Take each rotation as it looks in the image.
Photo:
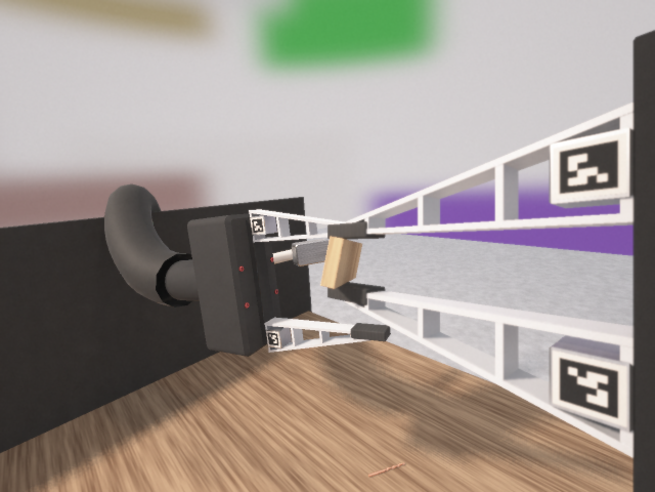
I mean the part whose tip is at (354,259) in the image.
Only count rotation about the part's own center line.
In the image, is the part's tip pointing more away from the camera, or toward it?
Away
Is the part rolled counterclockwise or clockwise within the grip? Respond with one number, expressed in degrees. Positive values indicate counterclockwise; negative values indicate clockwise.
-11
